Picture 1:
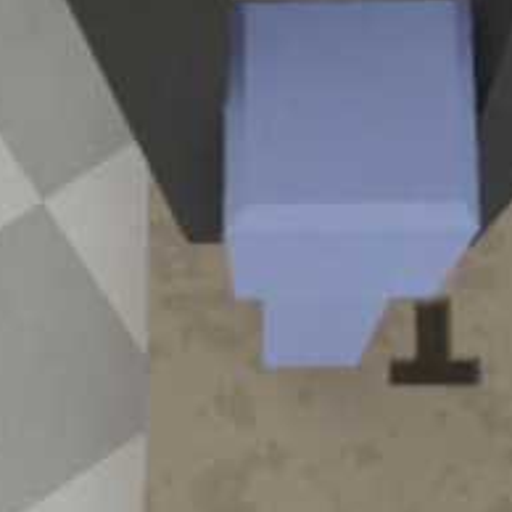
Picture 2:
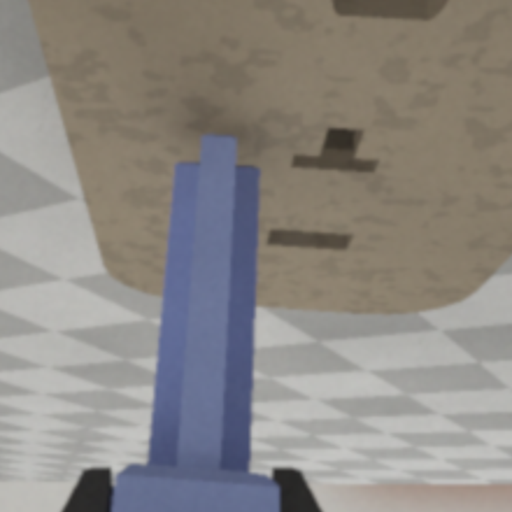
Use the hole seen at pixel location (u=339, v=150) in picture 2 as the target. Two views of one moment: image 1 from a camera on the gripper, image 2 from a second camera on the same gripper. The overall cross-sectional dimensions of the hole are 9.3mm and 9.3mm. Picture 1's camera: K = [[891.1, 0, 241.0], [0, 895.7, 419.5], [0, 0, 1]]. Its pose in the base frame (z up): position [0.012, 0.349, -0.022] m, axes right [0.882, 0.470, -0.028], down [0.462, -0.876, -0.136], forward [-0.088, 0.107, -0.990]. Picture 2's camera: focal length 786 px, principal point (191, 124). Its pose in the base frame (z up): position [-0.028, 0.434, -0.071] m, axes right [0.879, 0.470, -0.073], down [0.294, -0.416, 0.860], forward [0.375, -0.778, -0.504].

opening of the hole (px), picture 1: (433, 340)
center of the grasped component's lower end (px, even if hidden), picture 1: (308, 323)
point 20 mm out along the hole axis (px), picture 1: (480, 284)
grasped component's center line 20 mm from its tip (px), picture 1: (320, 260)
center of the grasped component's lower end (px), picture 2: (218, 152)
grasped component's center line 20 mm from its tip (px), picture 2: (206, 345)
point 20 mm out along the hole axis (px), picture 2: (343, 338)
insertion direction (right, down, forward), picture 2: [0.07, -0.86, 0.50]
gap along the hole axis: 0.20 cm
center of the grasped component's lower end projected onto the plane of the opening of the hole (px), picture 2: (219, 136)
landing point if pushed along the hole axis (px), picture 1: (307, 327)
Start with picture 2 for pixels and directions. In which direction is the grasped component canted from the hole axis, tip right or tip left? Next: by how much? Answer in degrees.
0°
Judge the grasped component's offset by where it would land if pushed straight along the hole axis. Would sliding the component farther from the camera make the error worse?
No
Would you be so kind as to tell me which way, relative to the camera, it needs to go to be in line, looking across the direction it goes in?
Away from the camera
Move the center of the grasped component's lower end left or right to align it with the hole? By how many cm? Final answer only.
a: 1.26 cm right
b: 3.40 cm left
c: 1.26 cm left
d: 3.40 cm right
a
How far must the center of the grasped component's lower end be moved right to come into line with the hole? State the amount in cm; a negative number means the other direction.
+1.26
